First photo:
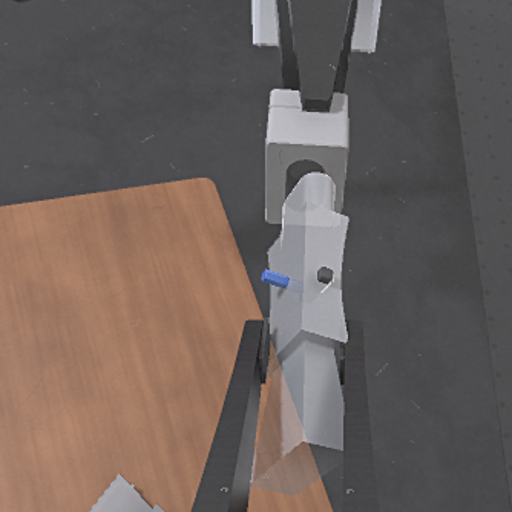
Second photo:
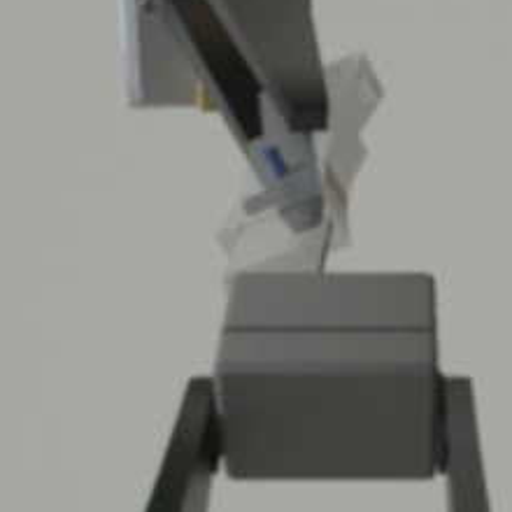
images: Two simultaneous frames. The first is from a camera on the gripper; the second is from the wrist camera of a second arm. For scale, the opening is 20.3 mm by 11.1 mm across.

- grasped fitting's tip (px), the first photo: (308, 194)
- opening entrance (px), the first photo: (305, 187)
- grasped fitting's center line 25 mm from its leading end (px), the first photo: (305, 271)
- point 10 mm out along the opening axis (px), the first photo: (304, 212)
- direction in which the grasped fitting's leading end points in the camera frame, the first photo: [0.01, -0.82, 0.57]
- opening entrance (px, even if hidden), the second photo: (335, 330)
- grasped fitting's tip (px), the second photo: (271, 282)
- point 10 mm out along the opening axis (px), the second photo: (337, 294)
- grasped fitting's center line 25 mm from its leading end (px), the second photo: (291, 208)
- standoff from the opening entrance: 15.1 mm
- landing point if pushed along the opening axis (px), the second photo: (263, 334)
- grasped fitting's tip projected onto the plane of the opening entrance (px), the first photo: (310, 155)

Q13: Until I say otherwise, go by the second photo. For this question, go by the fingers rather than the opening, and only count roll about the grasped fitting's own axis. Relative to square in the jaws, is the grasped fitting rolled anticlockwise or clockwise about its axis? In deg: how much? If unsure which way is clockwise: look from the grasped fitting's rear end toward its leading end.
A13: 30° clockwise

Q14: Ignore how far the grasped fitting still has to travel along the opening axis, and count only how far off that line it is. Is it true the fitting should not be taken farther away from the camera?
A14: Yes

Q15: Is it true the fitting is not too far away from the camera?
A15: No

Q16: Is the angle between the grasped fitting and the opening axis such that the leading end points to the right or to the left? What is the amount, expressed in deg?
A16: 4° left

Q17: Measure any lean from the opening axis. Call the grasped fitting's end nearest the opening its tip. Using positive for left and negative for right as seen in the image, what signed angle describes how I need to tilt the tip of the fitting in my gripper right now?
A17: -4°

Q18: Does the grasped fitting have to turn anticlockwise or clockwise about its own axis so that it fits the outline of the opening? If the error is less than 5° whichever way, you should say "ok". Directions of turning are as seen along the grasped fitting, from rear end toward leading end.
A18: anticlockwise

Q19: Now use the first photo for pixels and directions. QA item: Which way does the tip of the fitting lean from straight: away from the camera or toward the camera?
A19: The tip leans 4° toward the camera.

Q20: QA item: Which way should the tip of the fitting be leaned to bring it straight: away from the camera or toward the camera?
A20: The tip should be leaned 4° away from the camera.
